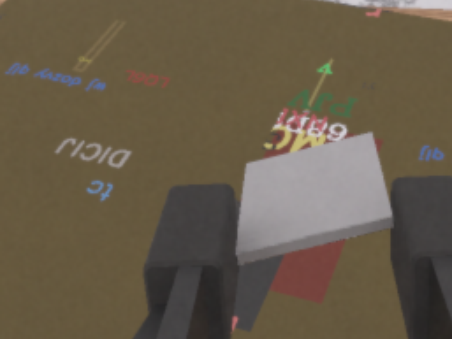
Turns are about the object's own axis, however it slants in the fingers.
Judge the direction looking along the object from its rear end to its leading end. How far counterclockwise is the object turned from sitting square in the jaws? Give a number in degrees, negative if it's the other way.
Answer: 13
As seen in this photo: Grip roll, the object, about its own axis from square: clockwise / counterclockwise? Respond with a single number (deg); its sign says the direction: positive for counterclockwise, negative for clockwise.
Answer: 13
